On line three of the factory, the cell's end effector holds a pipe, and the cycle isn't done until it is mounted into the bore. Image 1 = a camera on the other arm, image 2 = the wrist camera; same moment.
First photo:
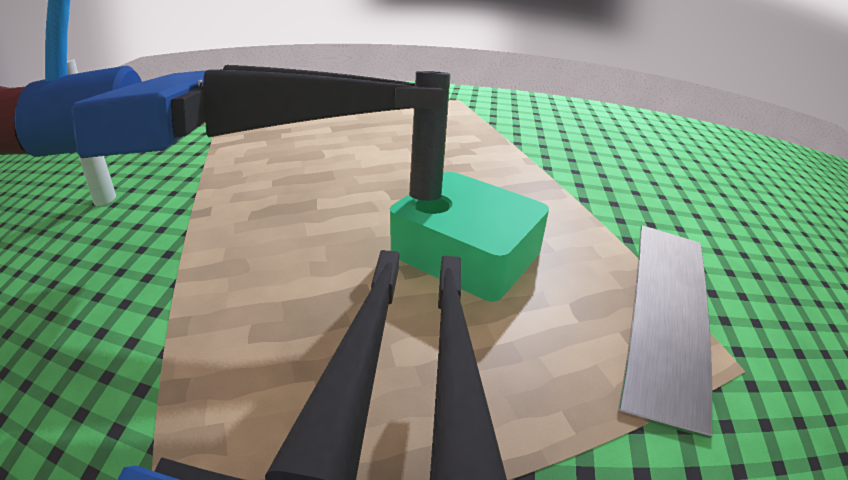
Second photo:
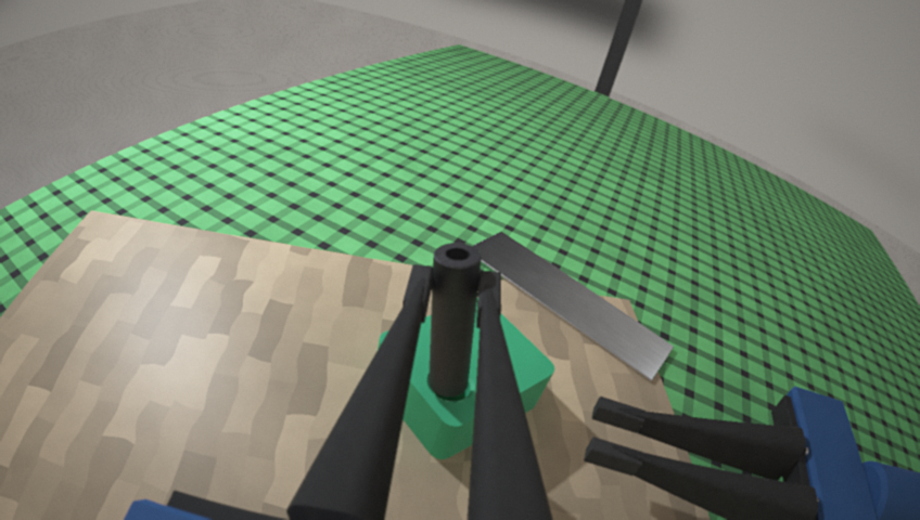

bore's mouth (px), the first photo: (432, 203)
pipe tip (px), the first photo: (425, 195)
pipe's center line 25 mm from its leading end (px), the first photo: (427, 154)
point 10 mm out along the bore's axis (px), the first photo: (432, 188)
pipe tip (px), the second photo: (448, 382)
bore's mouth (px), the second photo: (450, 382)
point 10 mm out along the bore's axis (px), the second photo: (455, 369)
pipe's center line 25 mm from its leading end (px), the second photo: (451, 343)
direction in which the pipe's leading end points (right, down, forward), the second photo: [-0.06, 0.85, 0.53]
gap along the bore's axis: 4.8 mm
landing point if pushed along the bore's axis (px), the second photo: (446, 388)
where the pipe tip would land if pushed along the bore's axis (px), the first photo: (425, 202)
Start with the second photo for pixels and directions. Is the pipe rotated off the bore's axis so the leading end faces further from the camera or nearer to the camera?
nearer
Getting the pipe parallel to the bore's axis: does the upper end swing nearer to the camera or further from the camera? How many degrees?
2 degrees nearer
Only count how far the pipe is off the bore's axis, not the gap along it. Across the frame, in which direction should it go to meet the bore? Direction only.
right
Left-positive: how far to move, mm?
-1.1 mm
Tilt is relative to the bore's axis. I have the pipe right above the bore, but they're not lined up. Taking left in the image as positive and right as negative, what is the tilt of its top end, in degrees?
10°
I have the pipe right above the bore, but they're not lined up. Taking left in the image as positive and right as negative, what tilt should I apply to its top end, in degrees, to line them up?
-10°
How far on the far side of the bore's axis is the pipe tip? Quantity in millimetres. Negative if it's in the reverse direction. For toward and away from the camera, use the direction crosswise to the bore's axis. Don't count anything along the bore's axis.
-4.2
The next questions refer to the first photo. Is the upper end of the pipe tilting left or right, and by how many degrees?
Right, 2 degrees
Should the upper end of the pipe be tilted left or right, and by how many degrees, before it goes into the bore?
Left, 2 degrees
